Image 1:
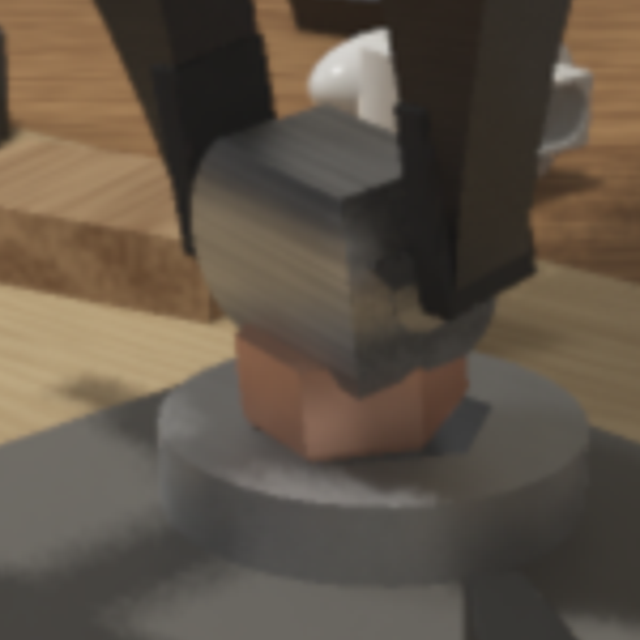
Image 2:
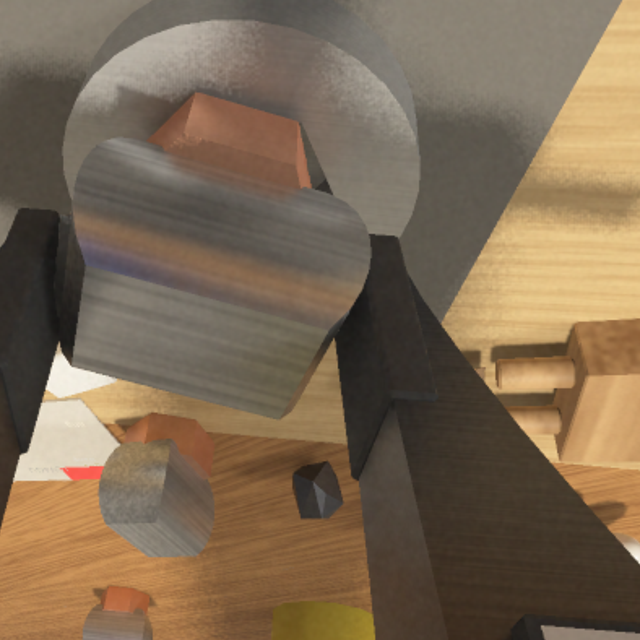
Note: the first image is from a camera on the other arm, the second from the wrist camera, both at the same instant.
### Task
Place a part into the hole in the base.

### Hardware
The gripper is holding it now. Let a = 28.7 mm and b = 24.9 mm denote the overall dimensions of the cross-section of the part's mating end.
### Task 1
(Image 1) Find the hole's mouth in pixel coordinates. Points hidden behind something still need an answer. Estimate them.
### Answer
[373, 416]
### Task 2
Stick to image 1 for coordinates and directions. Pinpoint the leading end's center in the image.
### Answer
[356, 410]
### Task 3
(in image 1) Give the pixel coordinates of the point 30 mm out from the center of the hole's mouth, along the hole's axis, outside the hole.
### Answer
[378, 193]
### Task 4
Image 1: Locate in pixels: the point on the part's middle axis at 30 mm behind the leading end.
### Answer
[336, 192]
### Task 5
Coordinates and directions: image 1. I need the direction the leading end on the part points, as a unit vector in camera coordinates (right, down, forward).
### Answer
[0.10, 0.88, 0.46]
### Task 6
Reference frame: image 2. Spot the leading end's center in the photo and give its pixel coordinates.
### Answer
[224, 179]
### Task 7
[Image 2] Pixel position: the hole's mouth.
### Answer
[235, 193]
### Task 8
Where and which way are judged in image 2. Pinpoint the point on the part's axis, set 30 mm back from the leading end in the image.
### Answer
[198, 315]
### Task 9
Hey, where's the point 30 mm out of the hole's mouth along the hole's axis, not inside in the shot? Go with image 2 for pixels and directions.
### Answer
[211, 346]
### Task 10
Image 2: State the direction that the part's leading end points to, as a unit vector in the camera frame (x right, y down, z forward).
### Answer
[0.14, -0.72, 0.68]
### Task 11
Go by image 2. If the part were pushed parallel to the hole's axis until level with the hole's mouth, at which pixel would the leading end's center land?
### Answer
[226, 167]
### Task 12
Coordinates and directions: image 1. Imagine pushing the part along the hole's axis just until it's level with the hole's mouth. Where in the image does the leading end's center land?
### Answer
[356, 430]
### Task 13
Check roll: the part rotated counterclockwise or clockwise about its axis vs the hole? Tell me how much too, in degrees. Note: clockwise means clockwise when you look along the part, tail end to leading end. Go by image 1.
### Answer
clockwise, 10 degrees
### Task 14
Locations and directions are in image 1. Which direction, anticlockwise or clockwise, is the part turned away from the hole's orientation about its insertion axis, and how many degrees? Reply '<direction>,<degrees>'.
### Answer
clockwise,10
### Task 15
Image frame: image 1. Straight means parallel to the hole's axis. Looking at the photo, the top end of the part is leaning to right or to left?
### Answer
left
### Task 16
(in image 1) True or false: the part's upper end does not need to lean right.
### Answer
false
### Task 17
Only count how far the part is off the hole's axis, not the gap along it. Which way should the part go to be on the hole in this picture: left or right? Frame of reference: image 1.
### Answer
right
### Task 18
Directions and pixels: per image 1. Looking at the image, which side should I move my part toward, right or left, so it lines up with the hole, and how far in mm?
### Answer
Right, 2.1 mm
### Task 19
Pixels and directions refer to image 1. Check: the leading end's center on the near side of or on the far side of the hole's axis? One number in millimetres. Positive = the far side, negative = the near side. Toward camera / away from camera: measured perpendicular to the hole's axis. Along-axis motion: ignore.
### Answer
-4.7
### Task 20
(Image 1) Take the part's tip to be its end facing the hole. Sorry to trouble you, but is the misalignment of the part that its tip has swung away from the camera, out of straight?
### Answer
Yes
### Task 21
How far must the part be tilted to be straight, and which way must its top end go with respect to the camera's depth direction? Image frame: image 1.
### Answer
6 degrees, top end away from the camera
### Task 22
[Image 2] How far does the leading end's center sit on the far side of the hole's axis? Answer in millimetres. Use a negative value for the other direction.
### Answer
-4.8
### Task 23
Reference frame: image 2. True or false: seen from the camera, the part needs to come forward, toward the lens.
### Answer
False
